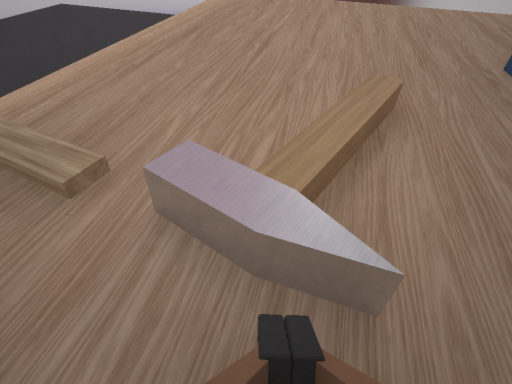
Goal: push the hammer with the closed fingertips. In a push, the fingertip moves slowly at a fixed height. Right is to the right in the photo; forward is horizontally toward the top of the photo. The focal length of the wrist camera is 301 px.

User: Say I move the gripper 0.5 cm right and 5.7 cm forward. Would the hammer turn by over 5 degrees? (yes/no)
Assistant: yes
